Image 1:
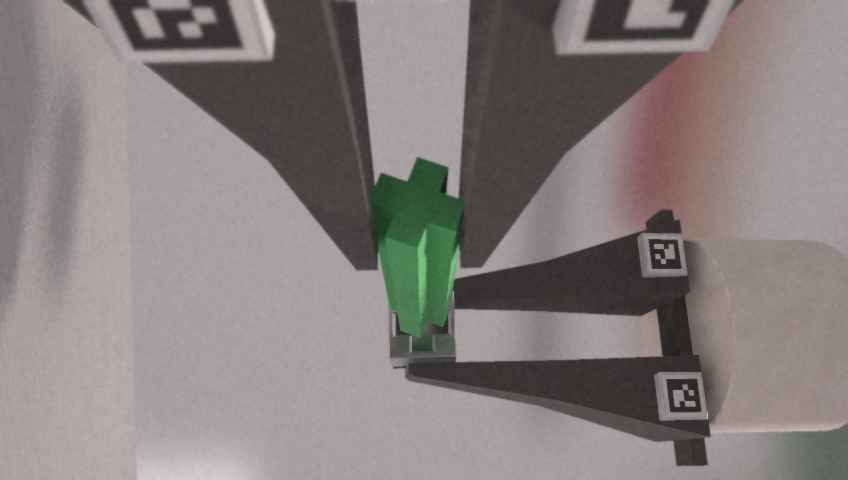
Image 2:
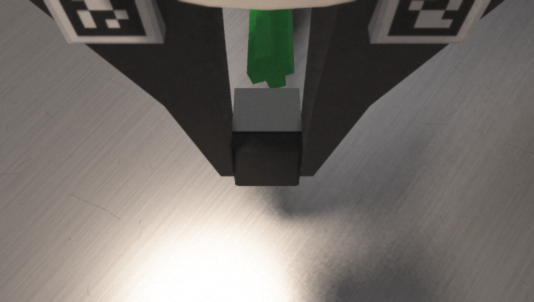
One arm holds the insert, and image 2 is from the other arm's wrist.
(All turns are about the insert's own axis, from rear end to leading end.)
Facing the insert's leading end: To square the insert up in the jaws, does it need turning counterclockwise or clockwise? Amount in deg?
clockwise, 21°
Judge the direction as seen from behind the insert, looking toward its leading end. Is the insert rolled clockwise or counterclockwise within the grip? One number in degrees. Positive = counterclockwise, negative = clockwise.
-21
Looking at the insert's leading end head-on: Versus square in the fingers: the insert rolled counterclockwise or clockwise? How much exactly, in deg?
counterclockwise, 21°
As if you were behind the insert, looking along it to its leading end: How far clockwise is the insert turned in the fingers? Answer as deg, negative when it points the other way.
21
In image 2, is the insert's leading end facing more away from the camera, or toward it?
toward
